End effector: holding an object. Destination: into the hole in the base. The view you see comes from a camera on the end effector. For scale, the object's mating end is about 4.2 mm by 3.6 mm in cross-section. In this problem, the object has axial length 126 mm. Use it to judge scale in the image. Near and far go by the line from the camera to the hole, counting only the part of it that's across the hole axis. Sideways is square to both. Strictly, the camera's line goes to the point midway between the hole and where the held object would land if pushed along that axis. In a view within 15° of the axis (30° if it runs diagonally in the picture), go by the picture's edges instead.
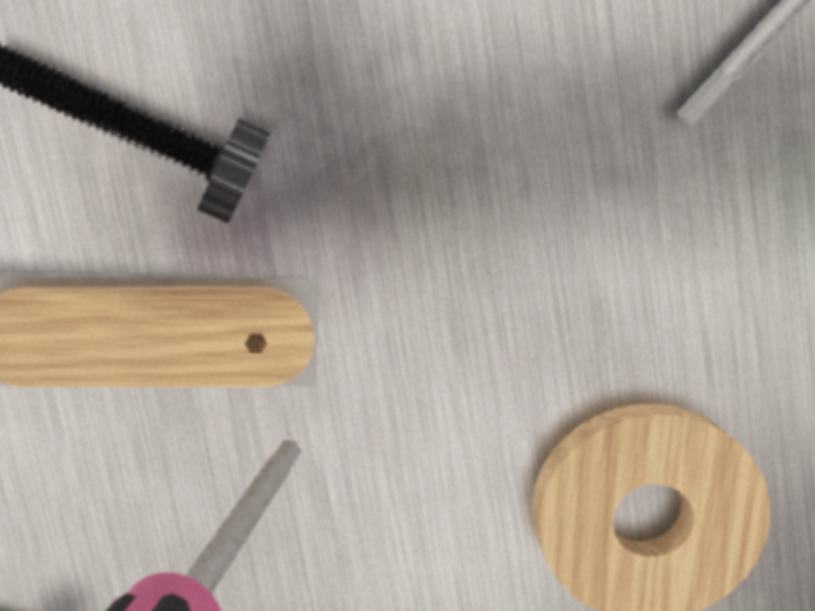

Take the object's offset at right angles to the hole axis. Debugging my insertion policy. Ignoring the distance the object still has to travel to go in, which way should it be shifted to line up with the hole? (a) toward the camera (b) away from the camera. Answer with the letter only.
a
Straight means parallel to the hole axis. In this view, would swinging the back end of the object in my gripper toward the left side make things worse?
Yes
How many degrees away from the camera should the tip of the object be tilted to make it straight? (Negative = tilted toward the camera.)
-9.0°
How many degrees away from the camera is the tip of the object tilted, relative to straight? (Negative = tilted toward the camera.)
9.0°
